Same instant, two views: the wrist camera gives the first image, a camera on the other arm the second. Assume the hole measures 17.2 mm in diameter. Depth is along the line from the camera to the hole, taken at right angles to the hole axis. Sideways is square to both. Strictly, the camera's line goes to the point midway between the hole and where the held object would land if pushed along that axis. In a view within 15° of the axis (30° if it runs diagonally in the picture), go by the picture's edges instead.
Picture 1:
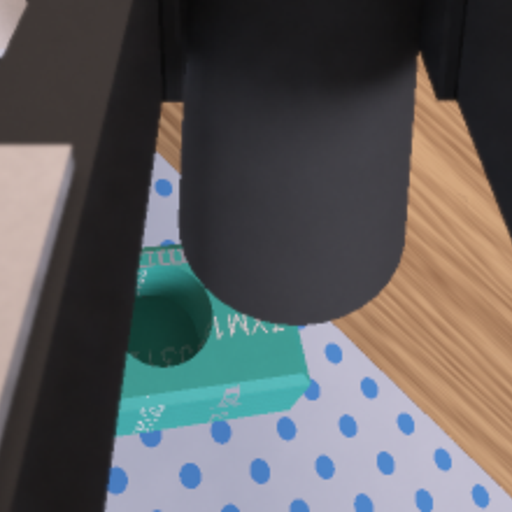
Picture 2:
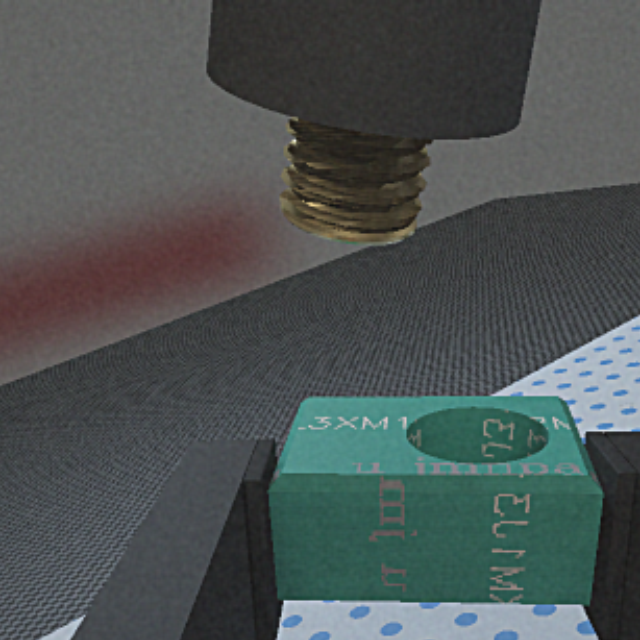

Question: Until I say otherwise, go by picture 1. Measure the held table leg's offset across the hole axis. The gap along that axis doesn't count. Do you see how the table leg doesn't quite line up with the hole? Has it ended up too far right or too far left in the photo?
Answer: It's ended up too far right.
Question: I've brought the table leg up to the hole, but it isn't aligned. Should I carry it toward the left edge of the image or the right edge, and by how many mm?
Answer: The left edge, 14.5 mm
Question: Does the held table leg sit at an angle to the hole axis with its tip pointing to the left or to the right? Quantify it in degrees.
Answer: 14 degrees right
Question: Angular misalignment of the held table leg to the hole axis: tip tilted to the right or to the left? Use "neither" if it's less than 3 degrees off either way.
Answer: Right
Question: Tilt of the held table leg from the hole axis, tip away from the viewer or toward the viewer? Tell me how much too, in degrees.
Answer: 2 degrees toward
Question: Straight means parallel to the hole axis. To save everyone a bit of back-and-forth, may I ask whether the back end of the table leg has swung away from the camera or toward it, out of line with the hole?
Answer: Away
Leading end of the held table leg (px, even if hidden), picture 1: x=288, y=269
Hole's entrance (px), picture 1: x=163, y=314
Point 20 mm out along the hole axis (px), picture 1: x=182, y=264
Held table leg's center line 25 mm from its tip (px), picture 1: x=294, y=167
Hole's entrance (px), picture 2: x=477, y=433
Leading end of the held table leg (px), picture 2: x=348, y=219
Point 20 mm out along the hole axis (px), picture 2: x=483, y=264
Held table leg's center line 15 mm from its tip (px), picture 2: x=368, y=72
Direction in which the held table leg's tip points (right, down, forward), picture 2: [-0.14, 0.77, 0.62]
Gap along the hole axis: 24.3 mm
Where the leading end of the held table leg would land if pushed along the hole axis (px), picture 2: x=356, y=420
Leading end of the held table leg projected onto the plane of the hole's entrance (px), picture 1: x=252, y=328
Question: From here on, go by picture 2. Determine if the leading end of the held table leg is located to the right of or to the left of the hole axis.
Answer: Left
